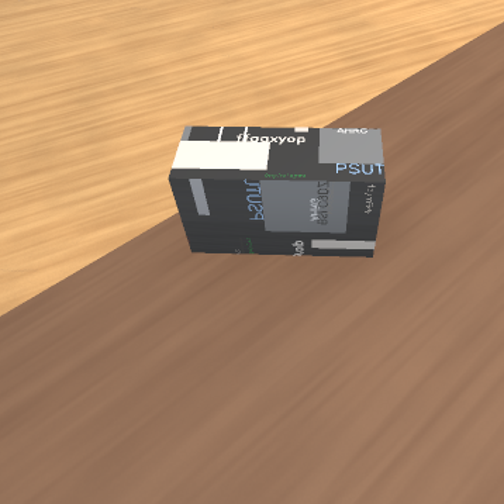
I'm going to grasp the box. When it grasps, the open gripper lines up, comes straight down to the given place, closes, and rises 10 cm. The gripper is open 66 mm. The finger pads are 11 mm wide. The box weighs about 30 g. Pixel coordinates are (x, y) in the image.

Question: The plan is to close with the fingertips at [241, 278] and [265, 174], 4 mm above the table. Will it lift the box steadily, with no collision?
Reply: Yes.
